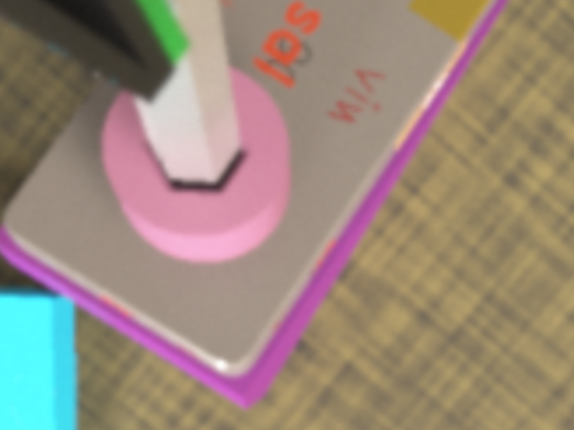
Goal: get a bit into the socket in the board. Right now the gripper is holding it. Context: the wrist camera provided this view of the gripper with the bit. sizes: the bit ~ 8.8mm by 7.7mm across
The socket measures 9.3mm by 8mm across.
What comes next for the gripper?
It's lined up and straight, so guide it straight in.
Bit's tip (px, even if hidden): (195, 143)
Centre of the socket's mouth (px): (196, 147)
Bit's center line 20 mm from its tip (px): (178, 78)
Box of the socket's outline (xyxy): [151, 107, 241, 188]
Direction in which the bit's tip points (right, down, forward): [-0.18, 0.09, 0.98]
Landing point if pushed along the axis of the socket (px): (196, 147)
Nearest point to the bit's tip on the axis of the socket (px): (195, 144)
